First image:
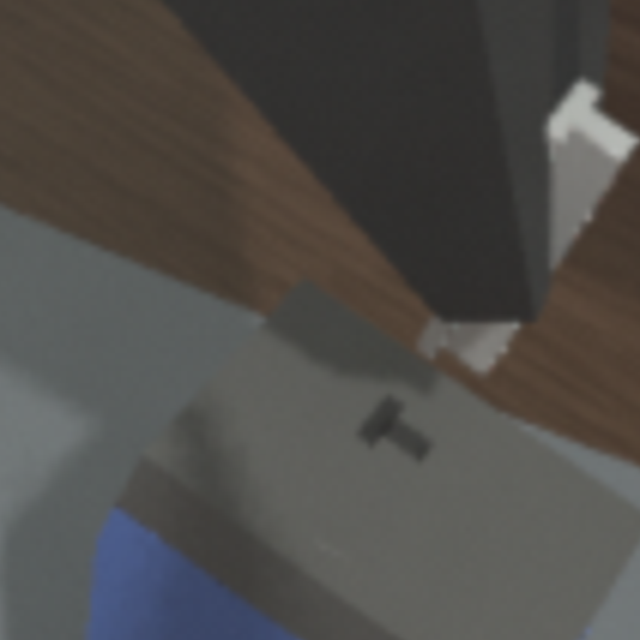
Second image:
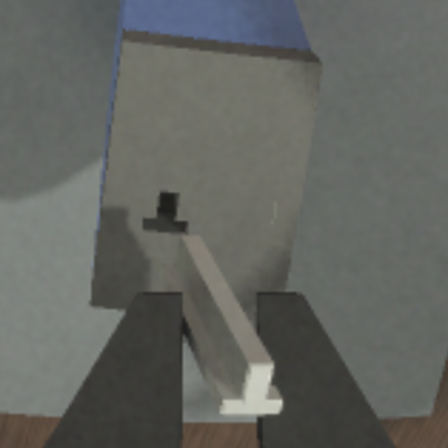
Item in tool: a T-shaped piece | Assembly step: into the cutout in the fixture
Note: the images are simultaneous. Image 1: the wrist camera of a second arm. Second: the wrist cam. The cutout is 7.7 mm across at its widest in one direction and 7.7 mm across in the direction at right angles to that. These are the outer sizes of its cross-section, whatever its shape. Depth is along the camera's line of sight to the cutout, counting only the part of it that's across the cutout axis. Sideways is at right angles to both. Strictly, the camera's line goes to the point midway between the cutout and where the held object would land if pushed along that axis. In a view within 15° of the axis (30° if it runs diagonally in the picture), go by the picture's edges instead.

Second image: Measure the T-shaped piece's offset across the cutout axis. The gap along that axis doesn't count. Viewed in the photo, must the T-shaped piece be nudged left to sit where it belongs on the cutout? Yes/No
Yes

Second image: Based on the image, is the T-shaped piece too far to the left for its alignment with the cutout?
No

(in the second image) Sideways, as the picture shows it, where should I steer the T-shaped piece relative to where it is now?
Further left

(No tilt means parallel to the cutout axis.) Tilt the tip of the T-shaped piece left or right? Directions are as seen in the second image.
Right

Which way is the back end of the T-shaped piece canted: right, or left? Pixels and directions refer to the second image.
It's canted right.

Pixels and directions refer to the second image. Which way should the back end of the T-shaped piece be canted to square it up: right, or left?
It should be canted left.

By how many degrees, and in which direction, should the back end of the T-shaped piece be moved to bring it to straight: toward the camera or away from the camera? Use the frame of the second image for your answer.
2.2°, toward the camera

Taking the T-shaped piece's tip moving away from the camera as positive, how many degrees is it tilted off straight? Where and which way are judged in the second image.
-2.2°

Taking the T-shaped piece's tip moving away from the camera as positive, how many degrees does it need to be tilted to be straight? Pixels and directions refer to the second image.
2.2°
